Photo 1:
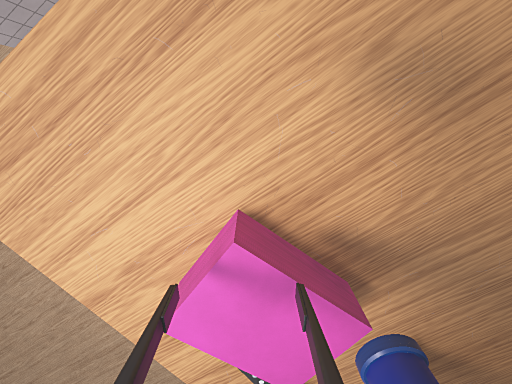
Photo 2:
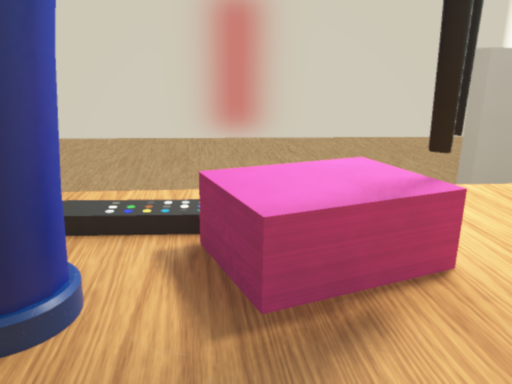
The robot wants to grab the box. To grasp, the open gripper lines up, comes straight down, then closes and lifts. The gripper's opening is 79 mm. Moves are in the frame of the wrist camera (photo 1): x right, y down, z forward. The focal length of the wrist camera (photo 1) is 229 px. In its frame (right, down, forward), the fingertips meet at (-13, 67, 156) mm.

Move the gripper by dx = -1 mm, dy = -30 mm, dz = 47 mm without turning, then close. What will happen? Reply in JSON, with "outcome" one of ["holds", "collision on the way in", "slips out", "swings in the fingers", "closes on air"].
{"outcome": "slips out"}
